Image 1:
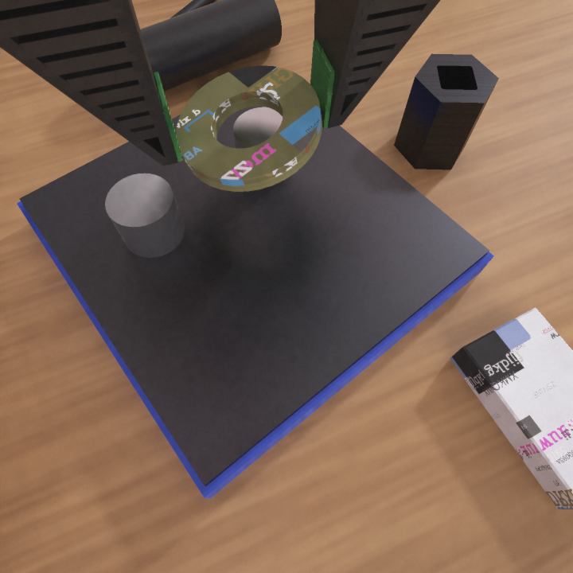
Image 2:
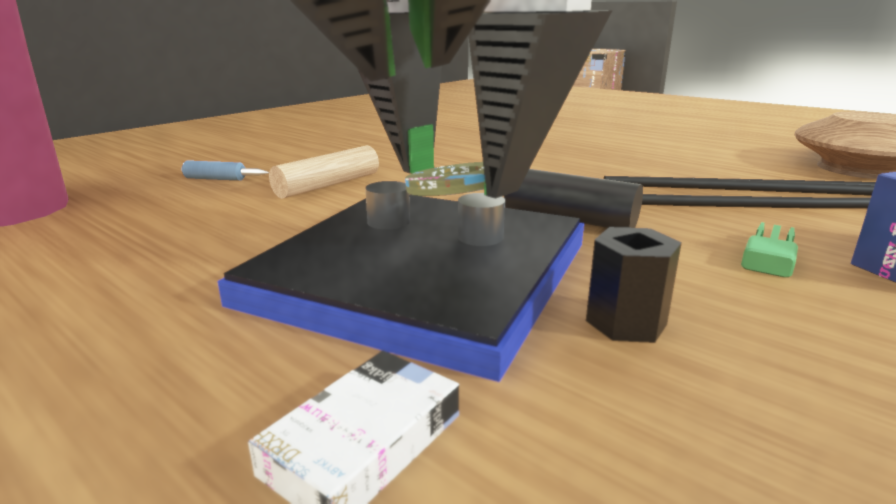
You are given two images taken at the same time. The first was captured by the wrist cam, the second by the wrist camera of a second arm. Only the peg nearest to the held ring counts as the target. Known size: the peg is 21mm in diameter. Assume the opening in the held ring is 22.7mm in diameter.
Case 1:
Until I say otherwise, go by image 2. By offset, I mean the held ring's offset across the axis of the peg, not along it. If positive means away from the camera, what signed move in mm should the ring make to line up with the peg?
+2.0 mm
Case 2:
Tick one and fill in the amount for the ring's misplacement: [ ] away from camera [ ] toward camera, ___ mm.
Toward camera, 2.0 mm
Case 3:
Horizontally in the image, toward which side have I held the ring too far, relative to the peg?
The left.
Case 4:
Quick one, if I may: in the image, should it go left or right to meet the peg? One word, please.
right
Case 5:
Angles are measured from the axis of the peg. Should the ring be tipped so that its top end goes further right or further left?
right
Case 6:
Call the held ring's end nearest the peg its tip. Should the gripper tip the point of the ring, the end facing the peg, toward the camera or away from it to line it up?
Away from it
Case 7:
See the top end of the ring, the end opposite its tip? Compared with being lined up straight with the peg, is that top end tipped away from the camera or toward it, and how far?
Away from the camera, 7 degrees.
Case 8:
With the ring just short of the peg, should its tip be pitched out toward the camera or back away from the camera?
Back away from the camera
